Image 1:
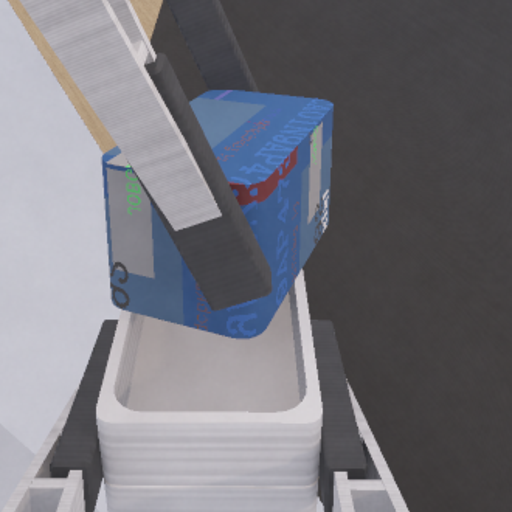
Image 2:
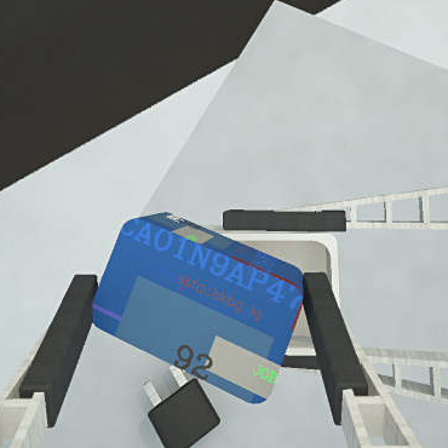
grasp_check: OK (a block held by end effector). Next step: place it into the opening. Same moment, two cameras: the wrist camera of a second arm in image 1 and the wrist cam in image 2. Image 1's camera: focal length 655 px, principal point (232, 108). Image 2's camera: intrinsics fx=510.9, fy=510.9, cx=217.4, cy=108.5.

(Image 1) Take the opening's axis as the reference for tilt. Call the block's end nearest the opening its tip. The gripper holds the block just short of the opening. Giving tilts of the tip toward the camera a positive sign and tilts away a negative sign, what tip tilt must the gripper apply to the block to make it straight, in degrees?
-5°

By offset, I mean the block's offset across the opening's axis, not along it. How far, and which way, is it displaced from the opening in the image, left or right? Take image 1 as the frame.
3.3 mm right

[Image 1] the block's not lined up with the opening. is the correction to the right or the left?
to the left

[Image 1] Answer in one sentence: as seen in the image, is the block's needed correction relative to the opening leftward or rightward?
Its needed correction is leftward.

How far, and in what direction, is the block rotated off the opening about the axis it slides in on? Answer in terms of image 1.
22 degrees clockwise

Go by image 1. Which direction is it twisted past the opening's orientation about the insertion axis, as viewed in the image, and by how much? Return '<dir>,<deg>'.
clockwise,22

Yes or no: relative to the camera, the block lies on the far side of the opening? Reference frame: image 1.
Yes

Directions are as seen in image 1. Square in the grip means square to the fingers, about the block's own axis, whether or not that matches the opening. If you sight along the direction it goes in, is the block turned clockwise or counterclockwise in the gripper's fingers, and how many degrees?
Clockwise, 22 degrees

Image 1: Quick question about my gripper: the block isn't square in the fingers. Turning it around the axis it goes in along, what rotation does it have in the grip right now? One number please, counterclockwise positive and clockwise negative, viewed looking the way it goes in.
-22°

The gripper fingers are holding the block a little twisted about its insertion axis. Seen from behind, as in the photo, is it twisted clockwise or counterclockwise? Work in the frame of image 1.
Clockwise
